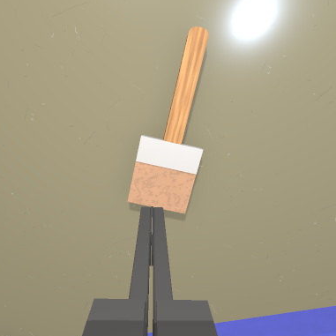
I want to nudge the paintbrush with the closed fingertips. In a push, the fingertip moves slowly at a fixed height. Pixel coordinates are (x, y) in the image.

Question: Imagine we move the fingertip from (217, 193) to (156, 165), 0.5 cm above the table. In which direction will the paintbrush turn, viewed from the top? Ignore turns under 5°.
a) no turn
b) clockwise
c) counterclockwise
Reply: b
